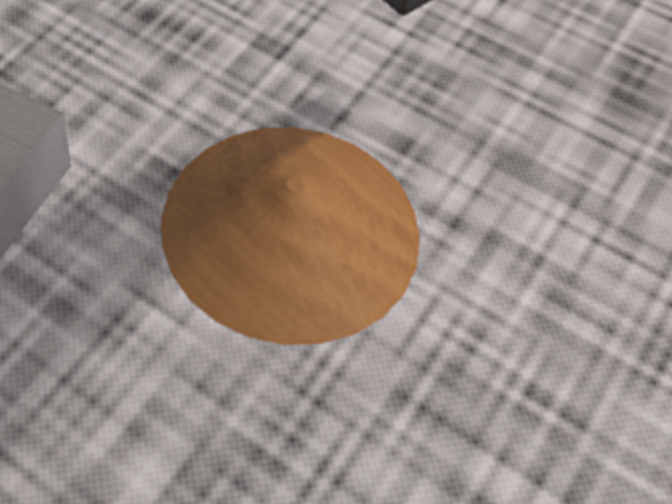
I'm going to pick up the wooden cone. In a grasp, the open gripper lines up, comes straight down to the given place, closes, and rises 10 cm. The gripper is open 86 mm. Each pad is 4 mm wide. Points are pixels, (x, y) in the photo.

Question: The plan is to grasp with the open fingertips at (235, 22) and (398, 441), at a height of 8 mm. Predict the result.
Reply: It slips out of the fingers as they lift.
